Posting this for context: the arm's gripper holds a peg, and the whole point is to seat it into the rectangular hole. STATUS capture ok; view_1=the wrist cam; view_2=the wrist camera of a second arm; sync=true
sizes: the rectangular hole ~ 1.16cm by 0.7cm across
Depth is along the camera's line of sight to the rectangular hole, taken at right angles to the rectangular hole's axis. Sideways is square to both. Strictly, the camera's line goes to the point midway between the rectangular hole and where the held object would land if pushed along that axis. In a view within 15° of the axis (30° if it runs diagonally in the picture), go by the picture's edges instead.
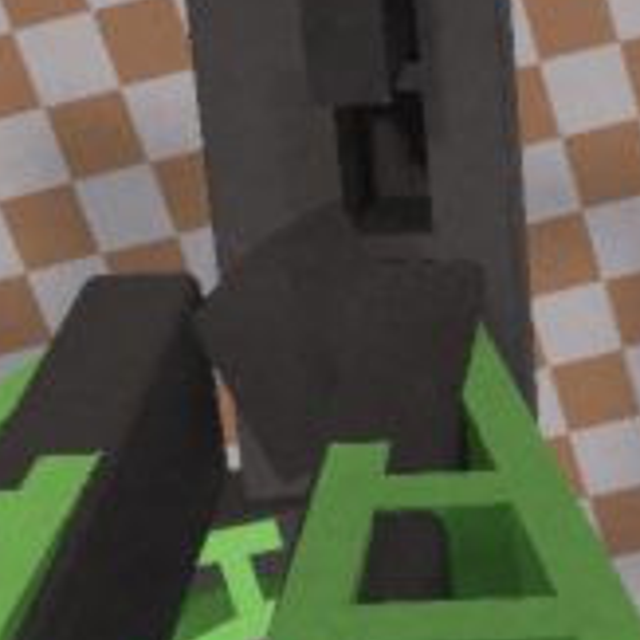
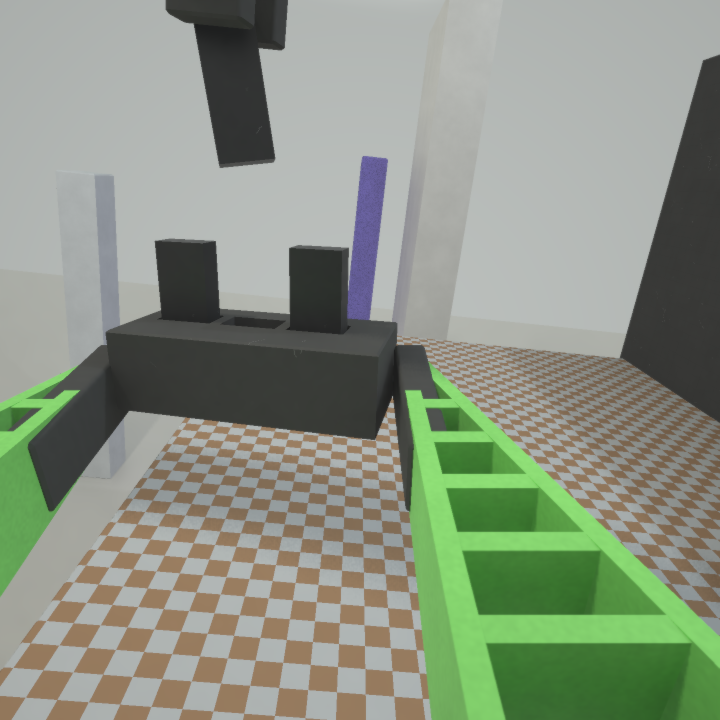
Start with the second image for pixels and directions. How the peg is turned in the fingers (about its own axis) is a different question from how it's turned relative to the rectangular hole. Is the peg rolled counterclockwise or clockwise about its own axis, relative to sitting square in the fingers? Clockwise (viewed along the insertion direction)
Counterclockwise

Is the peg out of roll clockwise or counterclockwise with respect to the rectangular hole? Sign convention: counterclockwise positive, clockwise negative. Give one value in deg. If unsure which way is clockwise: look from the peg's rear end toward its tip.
+25

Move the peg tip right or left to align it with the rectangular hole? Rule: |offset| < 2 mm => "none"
none

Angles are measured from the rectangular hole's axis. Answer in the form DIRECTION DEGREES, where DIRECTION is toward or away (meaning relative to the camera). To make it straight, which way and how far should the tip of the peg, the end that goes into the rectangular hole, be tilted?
away 5

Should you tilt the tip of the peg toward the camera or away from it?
away
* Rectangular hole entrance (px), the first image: (383, 164)
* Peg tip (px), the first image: (339, 287)
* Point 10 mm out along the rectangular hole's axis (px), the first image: (369, 201)
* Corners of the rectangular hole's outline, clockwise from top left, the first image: (331, 94), (422, 89), (433, 232), (345, 236)
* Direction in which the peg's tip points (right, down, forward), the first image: [-0.04, -0.18, 0.98]
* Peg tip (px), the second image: (247, 163)
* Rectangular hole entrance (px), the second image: (253, 322)
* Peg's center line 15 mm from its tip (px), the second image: (232, 74)
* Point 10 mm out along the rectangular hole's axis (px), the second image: (251, 273)
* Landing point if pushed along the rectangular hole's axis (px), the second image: (252, 322)
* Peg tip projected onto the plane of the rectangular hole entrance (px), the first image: (387, 160)
